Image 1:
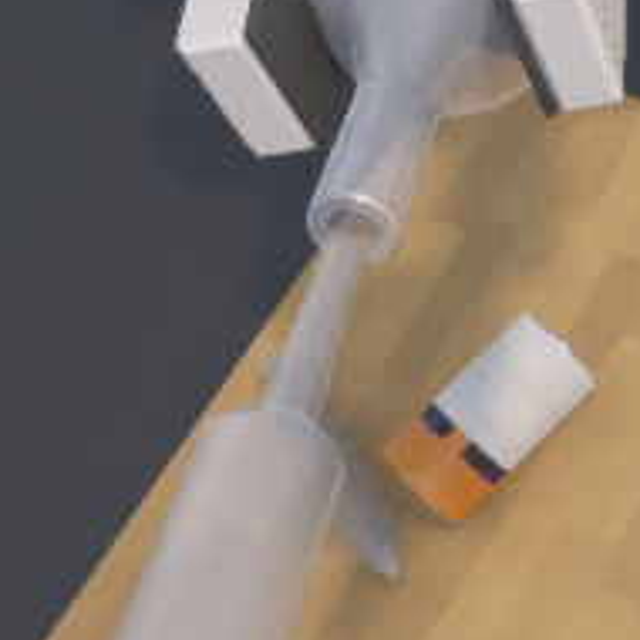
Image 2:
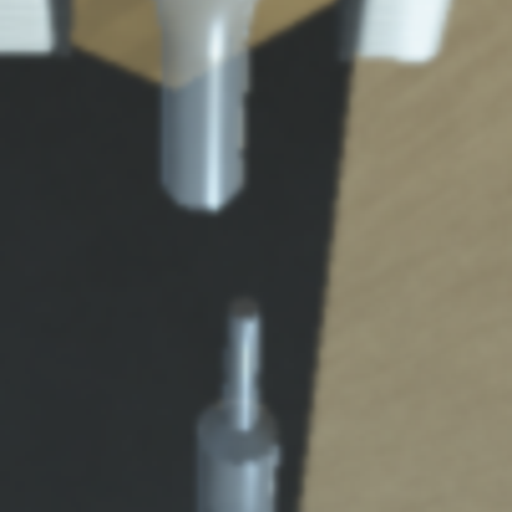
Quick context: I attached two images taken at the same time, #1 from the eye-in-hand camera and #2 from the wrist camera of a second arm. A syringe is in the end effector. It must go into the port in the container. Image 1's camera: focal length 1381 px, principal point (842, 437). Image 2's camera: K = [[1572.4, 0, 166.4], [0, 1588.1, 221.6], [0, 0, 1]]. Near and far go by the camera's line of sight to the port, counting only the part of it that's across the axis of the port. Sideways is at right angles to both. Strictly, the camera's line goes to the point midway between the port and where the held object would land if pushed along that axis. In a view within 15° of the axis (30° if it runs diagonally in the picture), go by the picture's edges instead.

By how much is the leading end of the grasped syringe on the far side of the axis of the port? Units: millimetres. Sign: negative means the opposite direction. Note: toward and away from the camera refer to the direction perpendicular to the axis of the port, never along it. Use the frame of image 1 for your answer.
-8.4
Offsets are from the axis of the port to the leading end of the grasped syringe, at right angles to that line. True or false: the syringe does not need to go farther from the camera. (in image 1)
False
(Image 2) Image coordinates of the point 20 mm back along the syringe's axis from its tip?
(238, 414)
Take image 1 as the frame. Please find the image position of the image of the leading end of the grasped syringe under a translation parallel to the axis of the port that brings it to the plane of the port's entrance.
(378, 164)
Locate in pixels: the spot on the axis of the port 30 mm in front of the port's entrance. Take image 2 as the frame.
(198, 352)
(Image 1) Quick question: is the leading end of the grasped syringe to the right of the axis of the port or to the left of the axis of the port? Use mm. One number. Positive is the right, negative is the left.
+0.1
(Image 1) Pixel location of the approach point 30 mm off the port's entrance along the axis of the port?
(270, 460)
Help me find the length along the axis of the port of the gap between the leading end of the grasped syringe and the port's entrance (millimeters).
13.5
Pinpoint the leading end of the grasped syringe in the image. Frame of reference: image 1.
(345, 255)
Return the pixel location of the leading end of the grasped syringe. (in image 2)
(244, 309)
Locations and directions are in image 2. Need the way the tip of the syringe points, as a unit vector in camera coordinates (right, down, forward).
[0.00, -0.68, -0.74]
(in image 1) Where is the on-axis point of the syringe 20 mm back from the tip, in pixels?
(285, 422)
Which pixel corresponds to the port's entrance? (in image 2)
(201, 181)
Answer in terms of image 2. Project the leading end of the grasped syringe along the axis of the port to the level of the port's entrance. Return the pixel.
(248, 228)
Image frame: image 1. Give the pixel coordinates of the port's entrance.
(352, 231)
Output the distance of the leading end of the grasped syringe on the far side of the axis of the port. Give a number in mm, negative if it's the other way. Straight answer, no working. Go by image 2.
-6.5
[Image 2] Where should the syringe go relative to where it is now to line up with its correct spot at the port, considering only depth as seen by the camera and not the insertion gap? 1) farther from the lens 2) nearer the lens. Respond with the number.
1
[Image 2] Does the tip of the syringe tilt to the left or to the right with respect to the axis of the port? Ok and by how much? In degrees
0°
